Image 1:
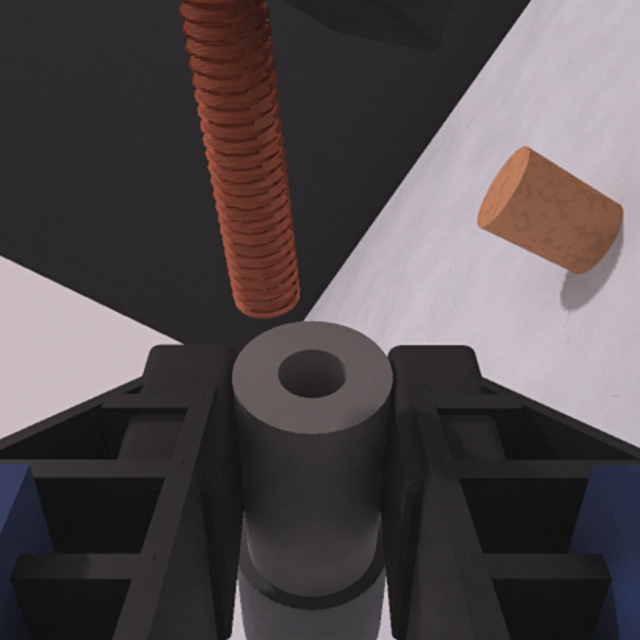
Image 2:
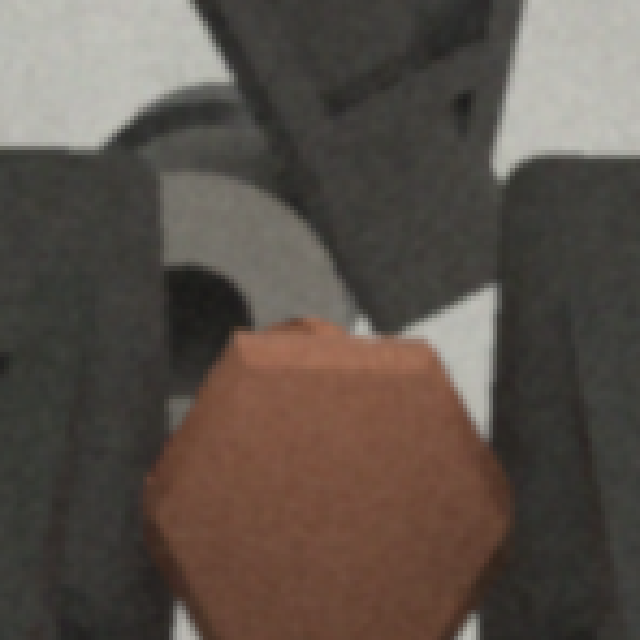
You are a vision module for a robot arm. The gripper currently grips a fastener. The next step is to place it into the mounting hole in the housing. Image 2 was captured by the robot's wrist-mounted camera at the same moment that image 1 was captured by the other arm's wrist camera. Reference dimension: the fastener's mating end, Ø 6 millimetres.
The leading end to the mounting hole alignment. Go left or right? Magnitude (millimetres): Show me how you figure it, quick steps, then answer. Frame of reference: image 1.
Leading end at (267, 297), mounting hole at (312, 373)
Gap along the axis ≈ 5.8 mm
Pushed straight in, it lands at (269, 345)
Its miss has a component of 42.0 px left
Scale that way ≈ 10.91 px/mm
Offset = 42.0 / 10.91 = 3.8 mm
=> Right, 3.8 mm
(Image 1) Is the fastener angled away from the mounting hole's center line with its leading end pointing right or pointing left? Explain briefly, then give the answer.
Leading end at (267, 297)
20 mm back along its center line: (236, 89)
If it were straight, that would be at (257, 80)
The difference has a component of 20.6 px left
At about 14.14 px/mm, that's 20.6 / 14.14 = 1.5 mm
Its tail end leans asin(1.5 / 20) = 4° that way, so its leading end points right
=> Right
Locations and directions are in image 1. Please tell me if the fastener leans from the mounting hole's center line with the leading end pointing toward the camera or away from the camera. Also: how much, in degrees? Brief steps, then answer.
If it were straight, the fastener would be seen about 51° from end-on
It's seen about 48° from end-on
Its tail end leans 51 - 48 = 3° toward the camera, so its leading end points away from the camera
=> Away, 3 degrees
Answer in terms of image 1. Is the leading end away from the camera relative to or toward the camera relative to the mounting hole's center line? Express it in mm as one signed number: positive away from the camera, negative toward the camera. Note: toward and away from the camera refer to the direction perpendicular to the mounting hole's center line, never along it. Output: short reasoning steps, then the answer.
Leading end at (267, 297), mounting hole at (312, 373)
Gap along the axis ≈ 5.8 mm
Pushed straight in, it lands at (269, 345)
Its miss has a component of 28.4 px away from the camera
Scale that way ≈ 7.5 px/mm
Offset = 28.4 / 7.5 = 3.8 mm
=> 3.8
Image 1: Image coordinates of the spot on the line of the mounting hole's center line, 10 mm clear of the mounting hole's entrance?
(312, 285)
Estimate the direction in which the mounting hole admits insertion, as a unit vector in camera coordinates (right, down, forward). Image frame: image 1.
[-0.01, 0.75, 0.66]
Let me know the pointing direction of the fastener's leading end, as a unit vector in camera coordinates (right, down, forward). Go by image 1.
[0.06, 0.70, 0.71]
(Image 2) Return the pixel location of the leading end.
(301, 384)
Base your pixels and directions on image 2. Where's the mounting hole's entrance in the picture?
(185, 331)
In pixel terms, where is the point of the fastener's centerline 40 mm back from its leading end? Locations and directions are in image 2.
(330, 520)
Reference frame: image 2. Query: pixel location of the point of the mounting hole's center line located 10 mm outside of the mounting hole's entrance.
(171, 370)
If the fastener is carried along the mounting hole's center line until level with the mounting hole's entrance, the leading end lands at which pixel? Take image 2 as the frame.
(303, 361)
